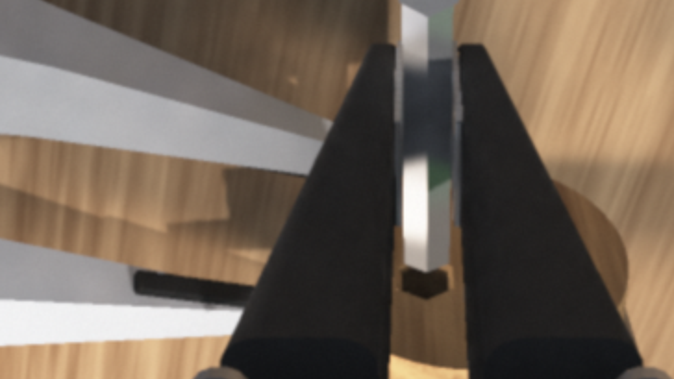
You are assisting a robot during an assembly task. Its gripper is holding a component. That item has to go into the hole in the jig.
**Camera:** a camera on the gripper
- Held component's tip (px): (426, 257)
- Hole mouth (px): (425, 277)
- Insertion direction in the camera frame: [0.00, 0.89, 0.45]
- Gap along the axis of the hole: 4.1 mm
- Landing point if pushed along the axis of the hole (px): (426, 277)
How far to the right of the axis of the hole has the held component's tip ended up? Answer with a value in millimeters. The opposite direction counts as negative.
0.2
